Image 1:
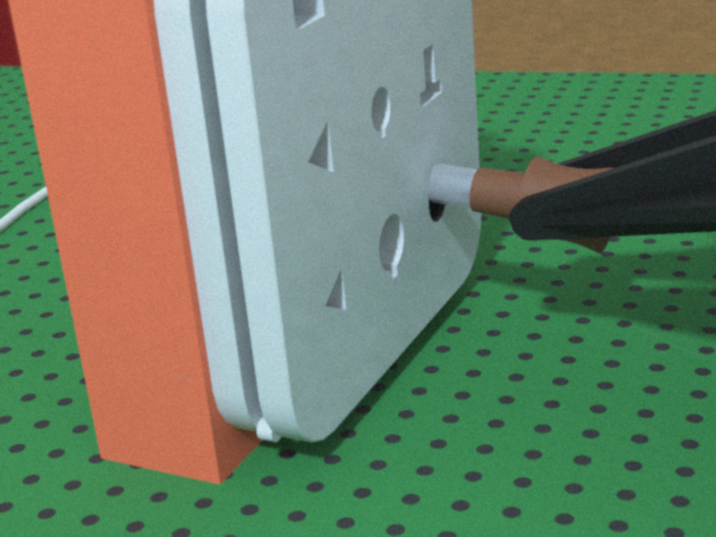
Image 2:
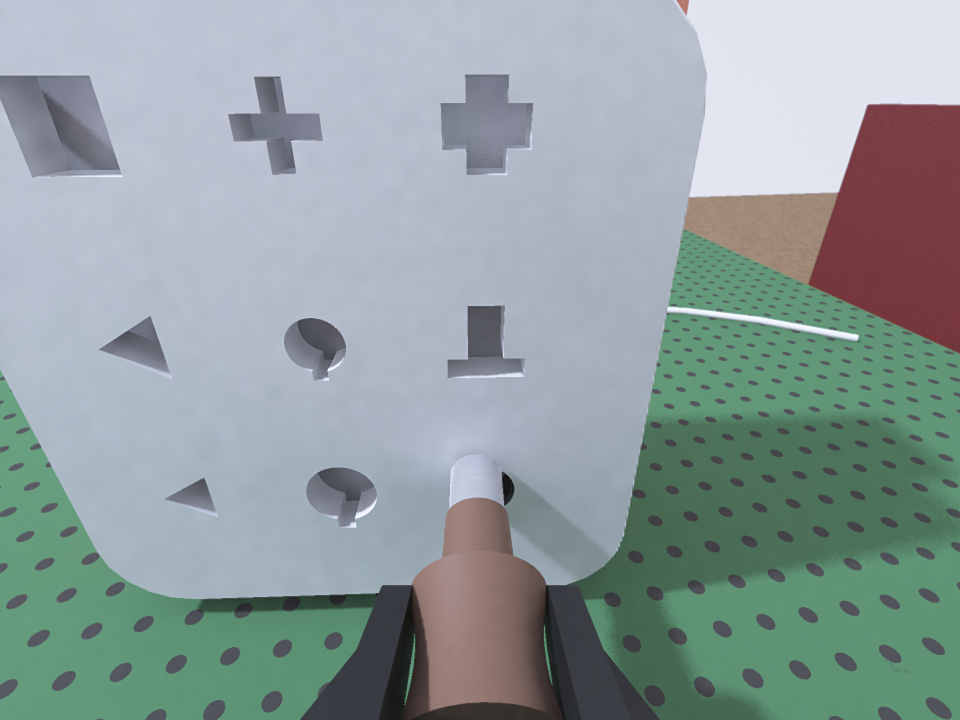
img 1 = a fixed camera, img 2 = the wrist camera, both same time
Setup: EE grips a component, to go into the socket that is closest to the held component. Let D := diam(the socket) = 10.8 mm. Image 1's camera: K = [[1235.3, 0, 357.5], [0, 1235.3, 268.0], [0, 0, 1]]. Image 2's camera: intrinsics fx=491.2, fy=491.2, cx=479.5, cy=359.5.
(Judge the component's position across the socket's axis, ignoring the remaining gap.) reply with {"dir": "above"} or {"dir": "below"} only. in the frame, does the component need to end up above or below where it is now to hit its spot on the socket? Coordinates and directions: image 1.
{"dir": "below"}
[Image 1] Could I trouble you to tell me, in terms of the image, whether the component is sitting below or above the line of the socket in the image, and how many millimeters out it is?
Above, 4.2 mm
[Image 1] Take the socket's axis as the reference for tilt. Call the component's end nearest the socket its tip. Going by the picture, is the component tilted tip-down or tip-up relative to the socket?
tip-up
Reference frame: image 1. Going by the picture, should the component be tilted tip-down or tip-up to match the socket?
tip-down
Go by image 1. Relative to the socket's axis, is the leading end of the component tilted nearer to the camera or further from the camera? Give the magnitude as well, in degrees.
1° nearer
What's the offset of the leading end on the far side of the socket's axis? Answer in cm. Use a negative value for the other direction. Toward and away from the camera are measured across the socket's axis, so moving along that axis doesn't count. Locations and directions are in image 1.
-0.38
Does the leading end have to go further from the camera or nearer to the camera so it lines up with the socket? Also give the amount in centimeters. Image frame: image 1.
0.38 cm further
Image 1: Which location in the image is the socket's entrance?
[437, 199]
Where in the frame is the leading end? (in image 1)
[435, 182]
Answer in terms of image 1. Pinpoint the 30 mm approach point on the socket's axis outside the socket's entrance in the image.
[549, 209]
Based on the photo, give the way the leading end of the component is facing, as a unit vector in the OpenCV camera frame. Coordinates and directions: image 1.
[-0.90, -0.18, 0.41]
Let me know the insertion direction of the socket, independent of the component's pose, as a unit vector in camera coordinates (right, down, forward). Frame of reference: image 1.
[-0.90, -0.11, 0.43]
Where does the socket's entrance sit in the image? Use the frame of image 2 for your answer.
[485, 490]
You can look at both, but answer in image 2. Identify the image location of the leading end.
[476, 472]
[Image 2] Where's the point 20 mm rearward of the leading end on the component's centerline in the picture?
[478, 561]
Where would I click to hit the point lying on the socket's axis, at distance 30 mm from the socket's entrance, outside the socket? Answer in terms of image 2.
[494, 633]
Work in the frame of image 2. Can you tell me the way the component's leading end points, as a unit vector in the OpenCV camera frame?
[-0.02, -0.53, 0.85]
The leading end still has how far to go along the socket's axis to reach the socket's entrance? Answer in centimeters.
0.04 cm
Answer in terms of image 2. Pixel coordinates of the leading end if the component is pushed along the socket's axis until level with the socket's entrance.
[476, 470]
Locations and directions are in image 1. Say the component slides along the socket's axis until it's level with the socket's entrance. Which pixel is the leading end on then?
[433, 182]
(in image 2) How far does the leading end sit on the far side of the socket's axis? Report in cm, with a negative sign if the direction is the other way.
-0.54
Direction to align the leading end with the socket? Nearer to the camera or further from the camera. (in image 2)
further
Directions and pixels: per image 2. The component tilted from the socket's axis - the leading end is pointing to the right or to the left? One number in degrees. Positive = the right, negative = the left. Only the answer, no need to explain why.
1
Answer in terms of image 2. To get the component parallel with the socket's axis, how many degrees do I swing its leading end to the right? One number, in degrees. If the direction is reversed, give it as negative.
-1
